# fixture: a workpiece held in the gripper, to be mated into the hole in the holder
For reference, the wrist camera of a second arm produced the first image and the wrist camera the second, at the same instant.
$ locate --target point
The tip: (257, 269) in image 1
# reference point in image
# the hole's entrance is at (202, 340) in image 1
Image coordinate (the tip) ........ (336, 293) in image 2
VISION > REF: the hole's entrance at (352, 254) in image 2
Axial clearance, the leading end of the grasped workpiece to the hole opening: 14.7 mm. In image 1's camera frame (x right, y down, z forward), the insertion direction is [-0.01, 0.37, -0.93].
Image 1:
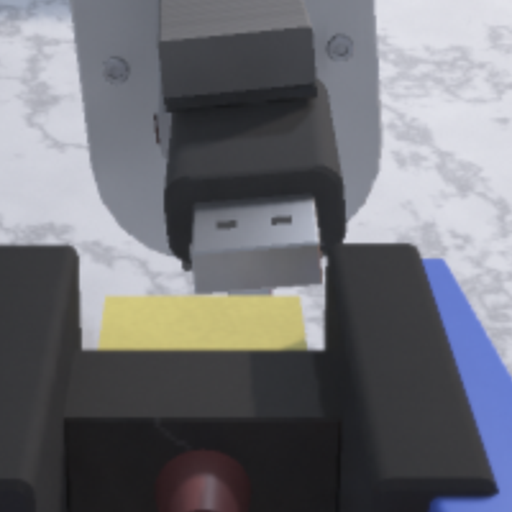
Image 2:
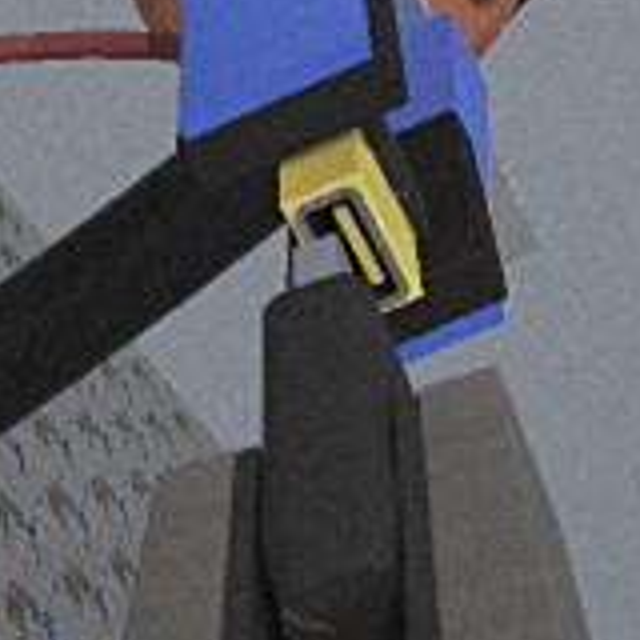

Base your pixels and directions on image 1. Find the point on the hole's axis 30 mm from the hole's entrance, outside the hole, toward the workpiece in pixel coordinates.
(202, 211)
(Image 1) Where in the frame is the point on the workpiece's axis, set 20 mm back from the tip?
(254, 187)
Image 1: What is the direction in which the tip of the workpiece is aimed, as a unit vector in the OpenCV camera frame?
[-0.03, 0.40, -0.91]
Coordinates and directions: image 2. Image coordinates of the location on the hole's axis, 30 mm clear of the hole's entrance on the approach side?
(364, 440)
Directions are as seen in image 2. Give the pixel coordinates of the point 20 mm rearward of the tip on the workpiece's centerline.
(348, 422)
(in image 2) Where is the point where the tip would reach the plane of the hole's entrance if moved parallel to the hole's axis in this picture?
(332, 214)
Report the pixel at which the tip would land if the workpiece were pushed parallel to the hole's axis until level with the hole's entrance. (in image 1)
(262, 339)
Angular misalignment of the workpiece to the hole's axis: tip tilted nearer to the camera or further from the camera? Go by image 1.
Further
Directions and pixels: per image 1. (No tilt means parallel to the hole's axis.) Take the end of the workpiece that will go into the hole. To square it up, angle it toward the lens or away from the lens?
Toward the lens
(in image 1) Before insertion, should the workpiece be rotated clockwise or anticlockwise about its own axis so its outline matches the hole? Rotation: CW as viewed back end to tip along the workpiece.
Anticlockwise
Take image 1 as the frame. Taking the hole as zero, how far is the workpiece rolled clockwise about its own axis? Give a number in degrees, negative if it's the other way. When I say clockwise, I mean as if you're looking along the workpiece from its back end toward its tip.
5
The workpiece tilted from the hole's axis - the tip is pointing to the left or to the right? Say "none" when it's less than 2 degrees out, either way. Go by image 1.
none
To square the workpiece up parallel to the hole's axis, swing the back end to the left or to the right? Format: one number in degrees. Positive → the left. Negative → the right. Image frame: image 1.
1
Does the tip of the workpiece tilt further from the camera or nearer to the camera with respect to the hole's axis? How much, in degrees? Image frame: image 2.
2 degrees further
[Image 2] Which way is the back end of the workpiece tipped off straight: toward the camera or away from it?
The back end is tipped toward the camera.
